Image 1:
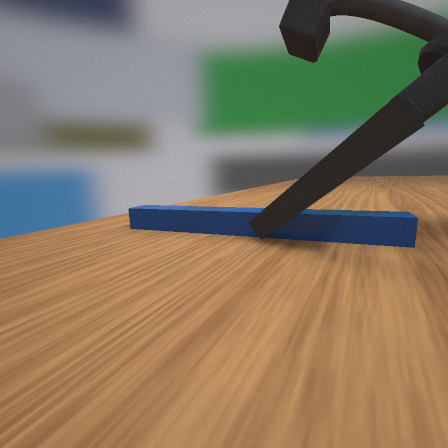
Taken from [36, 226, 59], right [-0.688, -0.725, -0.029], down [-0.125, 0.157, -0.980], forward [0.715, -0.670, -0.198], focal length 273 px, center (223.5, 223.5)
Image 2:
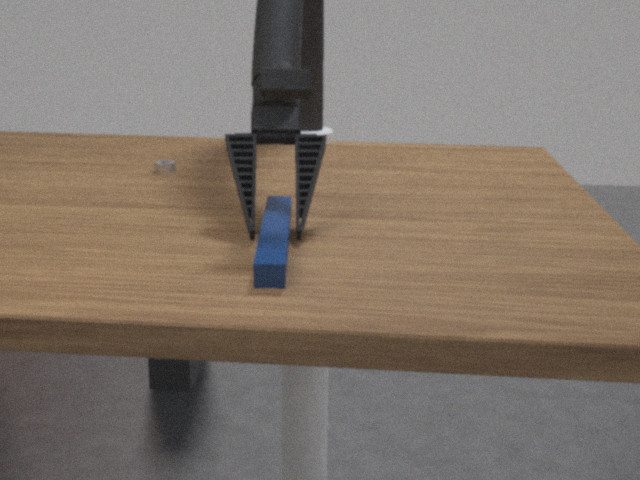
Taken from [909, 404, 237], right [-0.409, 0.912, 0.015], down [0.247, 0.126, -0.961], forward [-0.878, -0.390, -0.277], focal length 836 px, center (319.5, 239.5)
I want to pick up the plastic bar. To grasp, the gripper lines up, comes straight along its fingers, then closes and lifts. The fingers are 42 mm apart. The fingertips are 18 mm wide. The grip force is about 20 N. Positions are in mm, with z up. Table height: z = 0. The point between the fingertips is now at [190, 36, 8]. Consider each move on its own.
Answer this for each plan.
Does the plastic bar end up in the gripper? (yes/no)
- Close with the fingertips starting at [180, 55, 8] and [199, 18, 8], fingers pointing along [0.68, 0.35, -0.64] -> yes
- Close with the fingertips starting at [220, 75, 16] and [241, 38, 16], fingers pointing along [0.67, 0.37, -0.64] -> yes
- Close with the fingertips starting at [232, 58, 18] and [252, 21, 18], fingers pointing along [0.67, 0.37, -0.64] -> no
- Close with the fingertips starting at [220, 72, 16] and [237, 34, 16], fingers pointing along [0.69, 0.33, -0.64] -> yes
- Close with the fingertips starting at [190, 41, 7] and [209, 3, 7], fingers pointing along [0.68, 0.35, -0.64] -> no
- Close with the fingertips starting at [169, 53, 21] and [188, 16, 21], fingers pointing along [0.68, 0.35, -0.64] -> yes
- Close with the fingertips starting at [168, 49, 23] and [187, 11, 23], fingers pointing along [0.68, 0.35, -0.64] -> yes
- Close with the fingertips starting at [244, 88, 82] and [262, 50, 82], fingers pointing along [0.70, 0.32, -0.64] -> no
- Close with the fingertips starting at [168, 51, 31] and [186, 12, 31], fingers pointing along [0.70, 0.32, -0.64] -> no
